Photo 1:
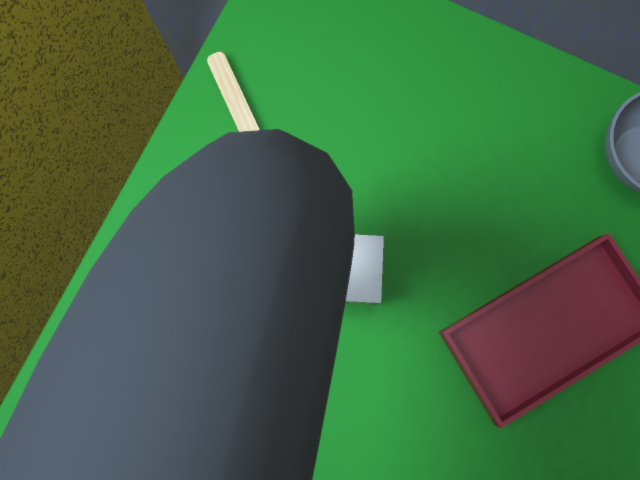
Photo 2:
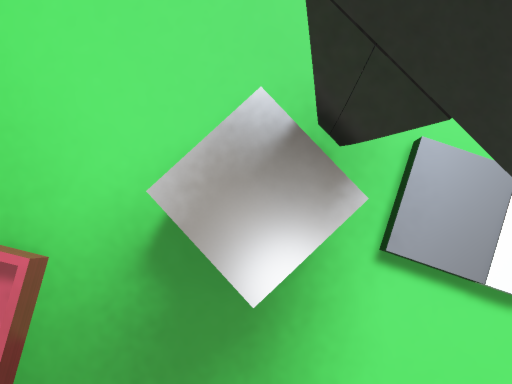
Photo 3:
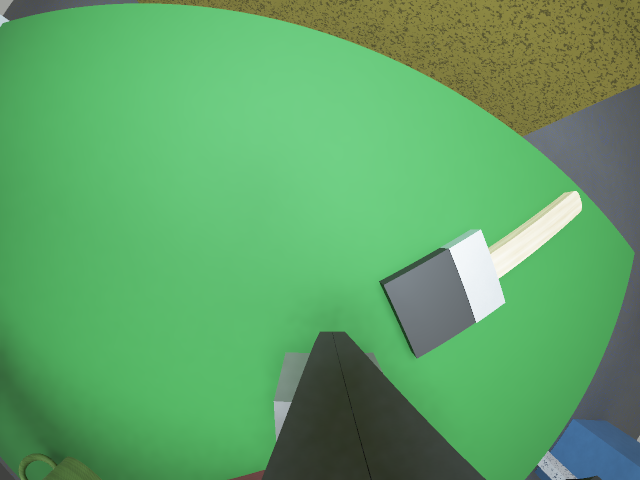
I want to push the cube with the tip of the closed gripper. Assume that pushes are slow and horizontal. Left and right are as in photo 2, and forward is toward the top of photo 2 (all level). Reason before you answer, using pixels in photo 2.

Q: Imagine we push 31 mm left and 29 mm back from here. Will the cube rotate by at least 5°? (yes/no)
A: Center of mass: [257, 200]
Path: [333, 131] to [263, 197]
The line of the push goes through the center of mass.
That leaves almost no lever to turn it.
Answer: no
